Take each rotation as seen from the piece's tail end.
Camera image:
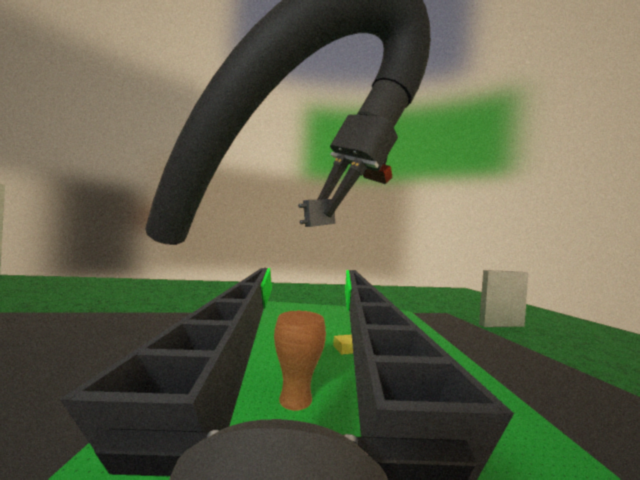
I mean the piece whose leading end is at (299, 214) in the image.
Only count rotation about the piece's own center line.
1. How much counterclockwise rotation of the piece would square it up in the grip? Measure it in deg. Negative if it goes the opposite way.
20
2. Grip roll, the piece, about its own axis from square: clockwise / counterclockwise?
Clockwise
